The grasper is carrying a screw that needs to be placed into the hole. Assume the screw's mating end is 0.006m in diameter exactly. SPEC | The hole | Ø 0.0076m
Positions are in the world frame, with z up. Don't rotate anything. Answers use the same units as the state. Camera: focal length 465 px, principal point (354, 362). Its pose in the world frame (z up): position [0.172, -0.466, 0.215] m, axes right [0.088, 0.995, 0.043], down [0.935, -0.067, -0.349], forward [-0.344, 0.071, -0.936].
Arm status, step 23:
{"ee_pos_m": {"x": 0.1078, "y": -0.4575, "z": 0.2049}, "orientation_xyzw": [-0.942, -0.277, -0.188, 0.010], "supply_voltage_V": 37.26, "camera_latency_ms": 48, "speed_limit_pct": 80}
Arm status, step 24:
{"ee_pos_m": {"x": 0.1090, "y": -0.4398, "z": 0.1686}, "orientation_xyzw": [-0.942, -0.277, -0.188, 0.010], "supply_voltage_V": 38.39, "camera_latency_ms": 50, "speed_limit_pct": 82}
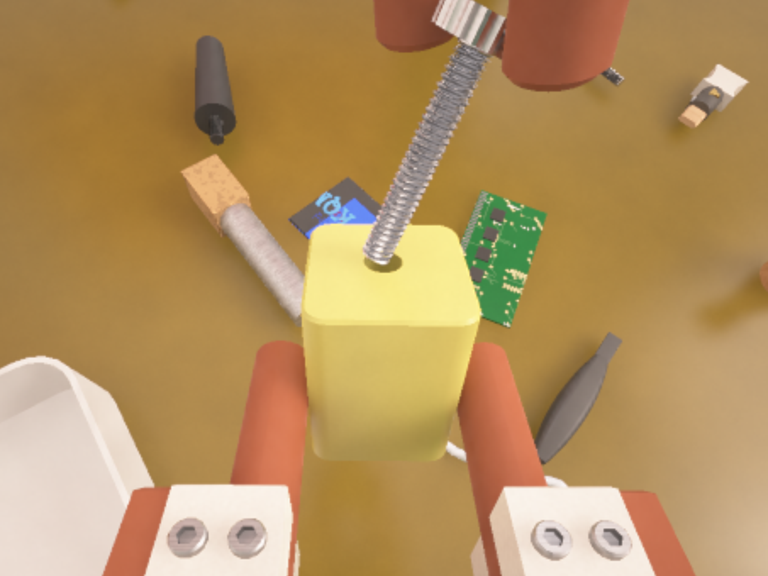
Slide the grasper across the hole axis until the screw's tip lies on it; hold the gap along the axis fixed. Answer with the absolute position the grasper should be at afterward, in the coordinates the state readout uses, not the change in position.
{"x": 0.1094, "y": -0.4383, "z": 0.1688}
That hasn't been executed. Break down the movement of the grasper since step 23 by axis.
{"x": 0.0012, "y": 0.0177, "z": -0.0363}
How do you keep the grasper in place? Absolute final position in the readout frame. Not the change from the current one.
{"x": 0.1090, "y": -0.4398, "z": 0.1686}
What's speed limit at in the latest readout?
82%
